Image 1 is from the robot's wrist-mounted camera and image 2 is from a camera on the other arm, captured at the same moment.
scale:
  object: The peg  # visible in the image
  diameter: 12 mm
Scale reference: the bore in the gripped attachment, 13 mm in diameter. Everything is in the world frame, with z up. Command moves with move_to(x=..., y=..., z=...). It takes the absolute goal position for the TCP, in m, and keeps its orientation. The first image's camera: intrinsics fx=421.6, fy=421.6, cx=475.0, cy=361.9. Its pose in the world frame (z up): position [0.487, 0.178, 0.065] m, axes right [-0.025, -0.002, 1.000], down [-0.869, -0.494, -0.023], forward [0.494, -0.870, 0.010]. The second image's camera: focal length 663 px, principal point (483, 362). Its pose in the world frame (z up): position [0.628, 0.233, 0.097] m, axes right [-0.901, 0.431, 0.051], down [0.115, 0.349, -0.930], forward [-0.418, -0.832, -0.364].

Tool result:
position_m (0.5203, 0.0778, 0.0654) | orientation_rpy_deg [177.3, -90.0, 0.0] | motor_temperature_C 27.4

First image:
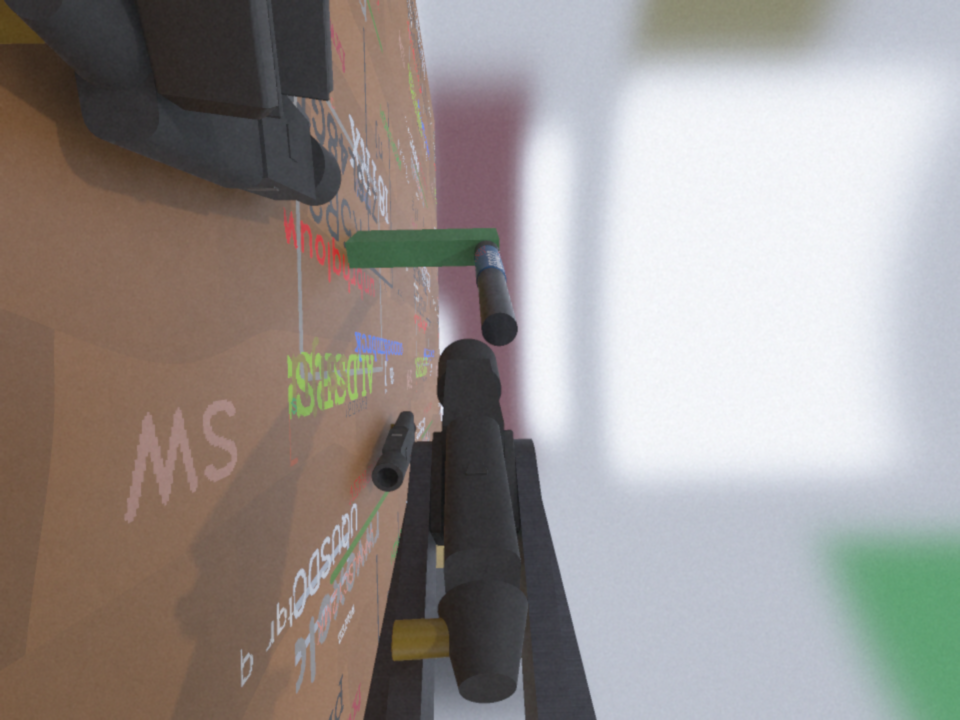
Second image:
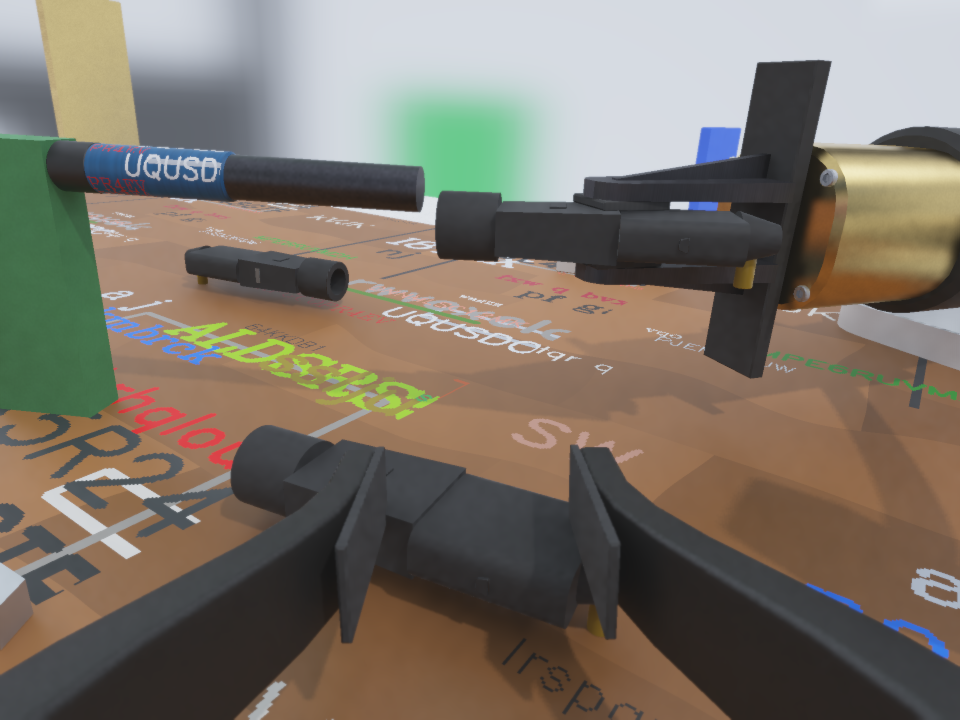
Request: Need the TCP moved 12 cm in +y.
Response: move_to(x=0.5203, y=0.1978, z=0.0654)
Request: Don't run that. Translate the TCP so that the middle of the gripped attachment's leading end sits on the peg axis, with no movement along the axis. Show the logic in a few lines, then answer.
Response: Now at (0.5203, 0.0778, 0.0654)
Move by (0.0056, 0.0089, 0.0108)
x: 0.5203 + 0.0056 = 0.5259
y: 0.0778 + 0.0089 = 0.0867
z: 0.0654 + 0.0108 = 0.0762
=> move_to(x=0.5259, y=0.0867, z=0.0762)
